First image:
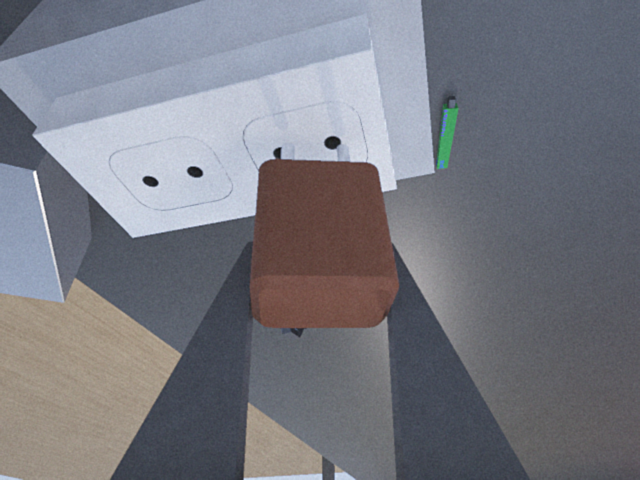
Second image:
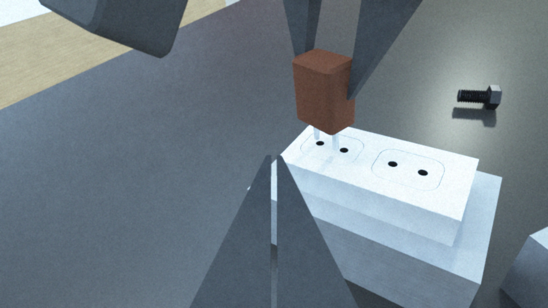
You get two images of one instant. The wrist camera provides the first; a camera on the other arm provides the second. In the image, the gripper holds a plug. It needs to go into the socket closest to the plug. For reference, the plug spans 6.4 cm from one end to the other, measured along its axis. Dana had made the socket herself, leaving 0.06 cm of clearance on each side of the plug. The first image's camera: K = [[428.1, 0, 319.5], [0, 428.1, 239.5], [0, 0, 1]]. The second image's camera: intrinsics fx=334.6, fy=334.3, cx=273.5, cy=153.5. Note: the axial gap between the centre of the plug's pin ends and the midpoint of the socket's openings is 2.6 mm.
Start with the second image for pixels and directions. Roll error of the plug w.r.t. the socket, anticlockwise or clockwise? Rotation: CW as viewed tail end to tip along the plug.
clockwise
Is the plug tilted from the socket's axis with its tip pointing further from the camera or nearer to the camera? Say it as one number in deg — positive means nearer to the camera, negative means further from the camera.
1
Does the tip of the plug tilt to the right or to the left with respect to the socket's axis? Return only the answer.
right
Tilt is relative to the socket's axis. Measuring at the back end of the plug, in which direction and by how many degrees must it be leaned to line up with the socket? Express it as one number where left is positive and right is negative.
-2°
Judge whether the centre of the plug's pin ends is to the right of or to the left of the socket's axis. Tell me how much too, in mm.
left, 4.1 mm
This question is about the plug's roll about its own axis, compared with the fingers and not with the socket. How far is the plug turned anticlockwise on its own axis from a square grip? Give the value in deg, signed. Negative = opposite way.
-4
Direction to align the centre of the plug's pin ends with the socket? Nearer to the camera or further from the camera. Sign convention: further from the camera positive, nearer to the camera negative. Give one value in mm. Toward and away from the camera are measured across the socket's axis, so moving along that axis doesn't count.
-0.1
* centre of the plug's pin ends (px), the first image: [315, 147]
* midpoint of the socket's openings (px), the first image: [306, 148]
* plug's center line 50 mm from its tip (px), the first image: [321, 265]
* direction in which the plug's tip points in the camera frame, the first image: [-0.04, -0.79, 0.62]
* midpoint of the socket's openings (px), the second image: [331, 146]
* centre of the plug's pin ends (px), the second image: [326, 143]
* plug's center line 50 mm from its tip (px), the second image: [323, 79]
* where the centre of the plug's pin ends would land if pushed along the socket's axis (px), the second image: [326, 146]
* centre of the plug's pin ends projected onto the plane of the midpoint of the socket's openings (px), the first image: [315, 142]
